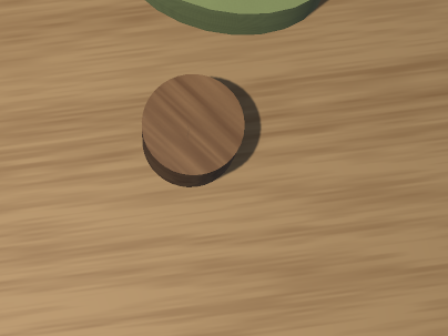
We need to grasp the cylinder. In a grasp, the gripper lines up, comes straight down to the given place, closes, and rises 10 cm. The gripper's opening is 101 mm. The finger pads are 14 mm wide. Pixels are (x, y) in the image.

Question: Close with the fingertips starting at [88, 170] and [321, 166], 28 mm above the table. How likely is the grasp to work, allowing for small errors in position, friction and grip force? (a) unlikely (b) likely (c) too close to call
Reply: c
